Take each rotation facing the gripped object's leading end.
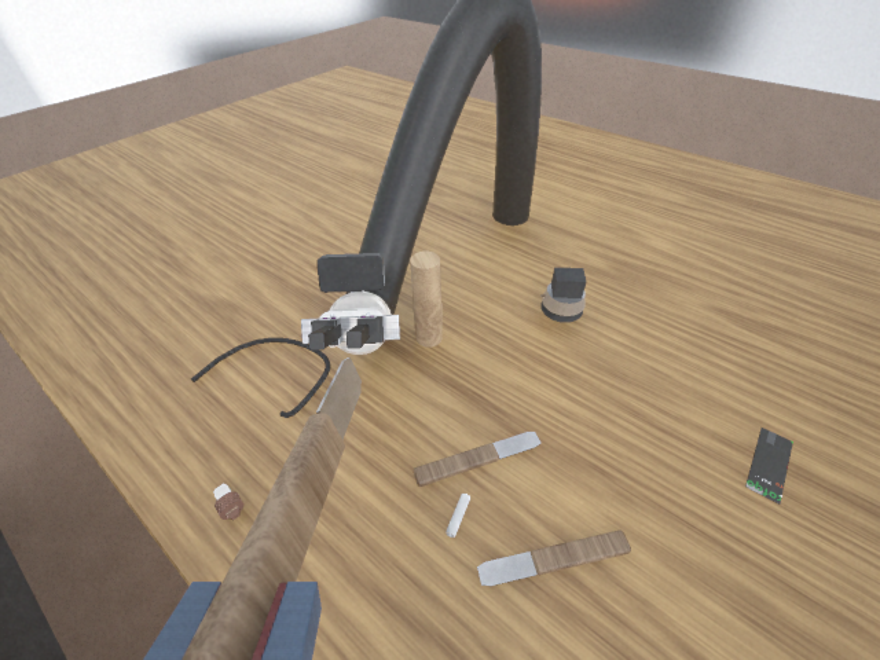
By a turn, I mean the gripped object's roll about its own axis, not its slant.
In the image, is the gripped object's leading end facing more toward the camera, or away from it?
away
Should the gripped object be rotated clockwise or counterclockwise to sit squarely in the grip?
counterclockwise
